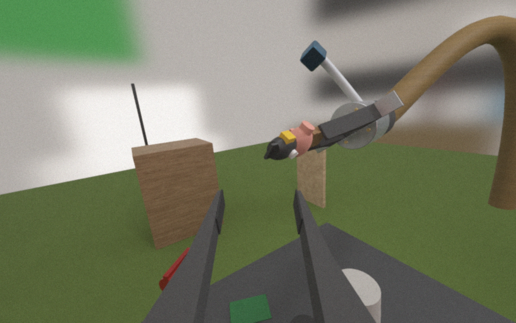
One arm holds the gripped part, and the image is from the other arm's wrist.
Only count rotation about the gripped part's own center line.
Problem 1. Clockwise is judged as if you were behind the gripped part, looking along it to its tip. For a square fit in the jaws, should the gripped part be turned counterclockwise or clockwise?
counterclockwise
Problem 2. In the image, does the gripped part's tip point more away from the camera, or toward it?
toward
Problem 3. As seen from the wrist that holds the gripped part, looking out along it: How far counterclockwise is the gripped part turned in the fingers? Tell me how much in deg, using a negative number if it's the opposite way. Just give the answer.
-21
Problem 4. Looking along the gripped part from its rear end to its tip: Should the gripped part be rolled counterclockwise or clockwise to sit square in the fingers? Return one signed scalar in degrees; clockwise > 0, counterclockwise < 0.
-21
